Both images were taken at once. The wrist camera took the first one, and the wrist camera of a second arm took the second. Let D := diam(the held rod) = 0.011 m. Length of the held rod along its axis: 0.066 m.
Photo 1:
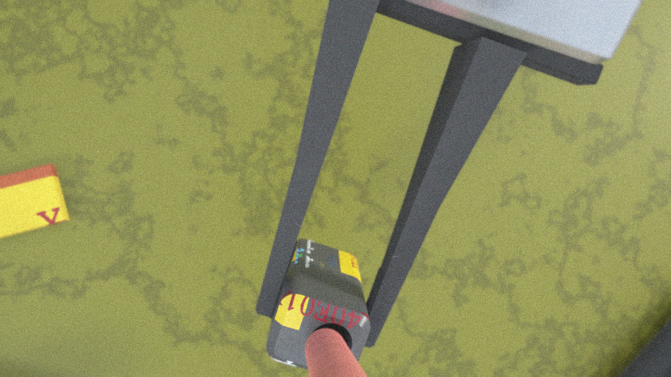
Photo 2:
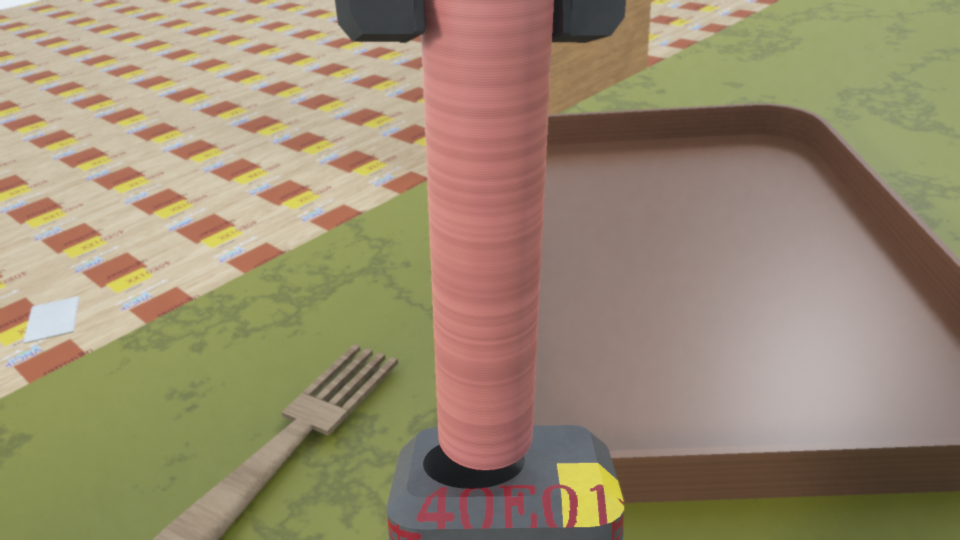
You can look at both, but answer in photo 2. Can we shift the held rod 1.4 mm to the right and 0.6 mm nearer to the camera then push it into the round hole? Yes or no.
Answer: No. That move goes the wrong way. Swing the held rod's back end 17 deg further from the camera, pivoting on its tip. Shift the held rod 1.4 mm to the left and 0.6 mm nearer to the camera. Then push it straight in.
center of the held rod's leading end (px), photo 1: (325, 349)
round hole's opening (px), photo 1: (330, 343)
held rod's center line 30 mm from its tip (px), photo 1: (335, 375)
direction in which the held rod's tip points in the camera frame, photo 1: [-0.09, 0.11, 0.99]
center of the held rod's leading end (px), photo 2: (485, 434)
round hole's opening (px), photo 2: (473, 460)
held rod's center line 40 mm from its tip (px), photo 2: (486, 107)
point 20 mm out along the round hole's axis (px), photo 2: (468, 298)
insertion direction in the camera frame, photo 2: [0.03, 0.96, 0.28]
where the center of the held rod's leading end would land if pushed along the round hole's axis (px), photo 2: (486, 457)
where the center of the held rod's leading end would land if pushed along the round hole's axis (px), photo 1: (325, 343)
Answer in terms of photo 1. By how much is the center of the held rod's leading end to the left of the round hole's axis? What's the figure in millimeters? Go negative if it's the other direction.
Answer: +1.6
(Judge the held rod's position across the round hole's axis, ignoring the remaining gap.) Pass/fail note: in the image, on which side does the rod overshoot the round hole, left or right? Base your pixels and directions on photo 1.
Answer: Left
